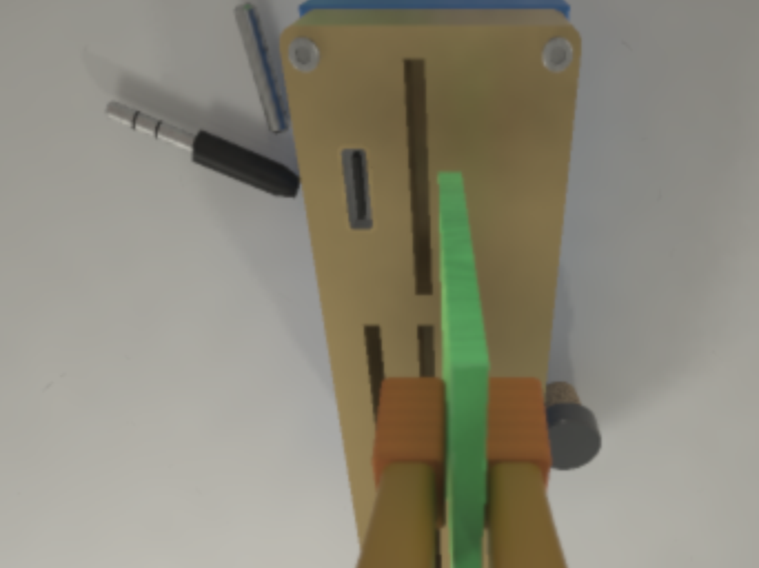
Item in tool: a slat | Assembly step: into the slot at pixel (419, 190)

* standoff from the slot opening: 43.9 mm
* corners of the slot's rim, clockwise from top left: [403, 58], [424, 58], [432, 295], [415, 295]
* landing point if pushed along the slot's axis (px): [453, 230]
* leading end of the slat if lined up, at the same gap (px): [408, 267]
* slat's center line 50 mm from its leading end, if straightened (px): [447, 477]
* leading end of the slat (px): [451, 312]
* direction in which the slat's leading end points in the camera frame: [-0.05, -0.64, 0.76]
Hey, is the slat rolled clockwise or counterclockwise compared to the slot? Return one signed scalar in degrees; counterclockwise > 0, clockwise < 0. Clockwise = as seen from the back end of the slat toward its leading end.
0
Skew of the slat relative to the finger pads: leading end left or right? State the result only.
left
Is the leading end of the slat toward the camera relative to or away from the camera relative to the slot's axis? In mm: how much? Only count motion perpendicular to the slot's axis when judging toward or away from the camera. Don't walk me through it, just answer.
away, 9.4 mm
